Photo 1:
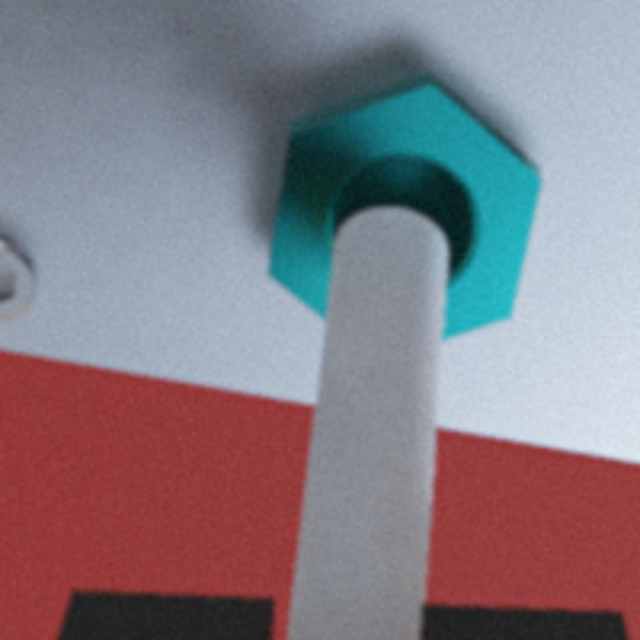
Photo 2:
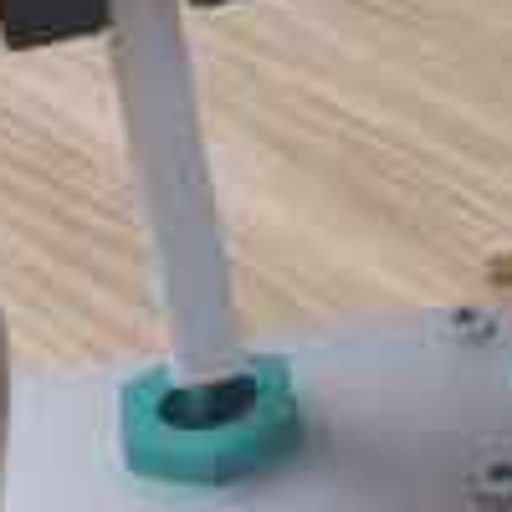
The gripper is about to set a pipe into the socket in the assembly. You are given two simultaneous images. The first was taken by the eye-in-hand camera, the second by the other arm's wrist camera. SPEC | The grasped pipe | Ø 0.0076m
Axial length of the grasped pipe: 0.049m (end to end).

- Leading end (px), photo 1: (390, 251)
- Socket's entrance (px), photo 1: (403, 228)
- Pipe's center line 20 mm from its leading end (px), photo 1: (370, 471)
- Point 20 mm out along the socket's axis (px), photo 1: (405, 328)
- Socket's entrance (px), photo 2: (206, 398)
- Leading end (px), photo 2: (209, 376)
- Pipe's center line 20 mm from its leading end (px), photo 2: (172, 177)
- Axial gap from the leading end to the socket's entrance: 0.0017 m
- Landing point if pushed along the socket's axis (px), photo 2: (212, 390)
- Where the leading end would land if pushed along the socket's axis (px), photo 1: (390, 243)

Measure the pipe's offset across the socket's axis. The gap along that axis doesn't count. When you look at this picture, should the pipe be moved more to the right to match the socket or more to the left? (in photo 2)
left

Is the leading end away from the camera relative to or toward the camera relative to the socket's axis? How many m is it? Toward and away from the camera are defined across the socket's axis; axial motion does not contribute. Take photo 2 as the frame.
0.0012 m away

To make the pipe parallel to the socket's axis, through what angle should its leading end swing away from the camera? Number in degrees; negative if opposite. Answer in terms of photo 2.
+24

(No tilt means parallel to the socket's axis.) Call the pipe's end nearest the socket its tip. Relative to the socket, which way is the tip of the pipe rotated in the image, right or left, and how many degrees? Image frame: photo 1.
Right, 4 degrees

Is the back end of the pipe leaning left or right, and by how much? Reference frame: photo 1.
Left, 4°

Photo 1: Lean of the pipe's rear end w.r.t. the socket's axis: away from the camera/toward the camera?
Away
